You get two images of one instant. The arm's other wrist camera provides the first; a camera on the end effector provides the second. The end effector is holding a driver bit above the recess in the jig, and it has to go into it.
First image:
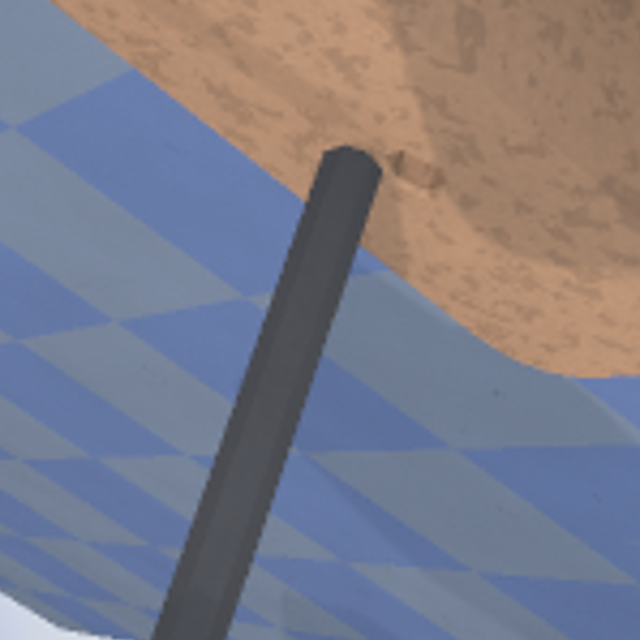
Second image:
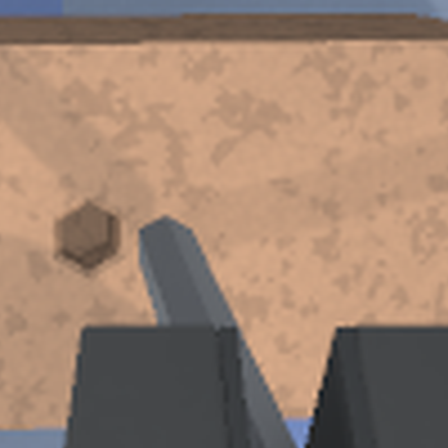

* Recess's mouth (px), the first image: (414, 175)
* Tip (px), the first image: (354, 158)
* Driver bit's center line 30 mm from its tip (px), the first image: (218, 553)
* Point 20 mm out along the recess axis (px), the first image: (304, 408)
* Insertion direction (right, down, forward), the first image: [0.44, -0.80, 0.41]
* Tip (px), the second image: (164, 243)
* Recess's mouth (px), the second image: (90, 237)
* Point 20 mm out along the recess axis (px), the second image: (143, 306)
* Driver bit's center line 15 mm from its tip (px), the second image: (186, 298)
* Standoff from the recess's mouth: 2.1 mm
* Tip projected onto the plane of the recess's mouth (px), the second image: (158, 237)
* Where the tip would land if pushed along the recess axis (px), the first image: (366, 135)
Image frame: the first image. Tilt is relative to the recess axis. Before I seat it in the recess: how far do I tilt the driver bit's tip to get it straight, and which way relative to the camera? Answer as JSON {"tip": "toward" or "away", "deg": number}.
{"tip": "away", "deg": 3}
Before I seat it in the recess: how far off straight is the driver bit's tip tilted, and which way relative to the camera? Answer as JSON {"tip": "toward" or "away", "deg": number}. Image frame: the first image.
{"tip": "toward", "deg": 3}
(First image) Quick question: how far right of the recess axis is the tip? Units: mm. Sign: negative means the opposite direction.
-4.4
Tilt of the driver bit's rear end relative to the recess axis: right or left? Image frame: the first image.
Right
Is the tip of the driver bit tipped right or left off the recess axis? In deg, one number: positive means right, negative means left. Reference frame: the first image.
-6
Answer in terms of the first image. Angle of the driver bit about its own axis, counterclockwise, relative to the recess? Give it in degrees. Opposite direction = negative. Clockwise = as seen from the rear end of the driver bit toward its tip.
0
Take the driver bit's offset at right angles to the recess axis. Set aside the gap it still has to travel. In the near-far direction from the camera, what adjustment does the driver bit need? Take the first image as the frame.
Move it farther from the camera.
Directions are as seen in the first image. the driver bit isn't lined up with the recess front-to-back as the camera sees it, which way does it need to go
back, away from the camera
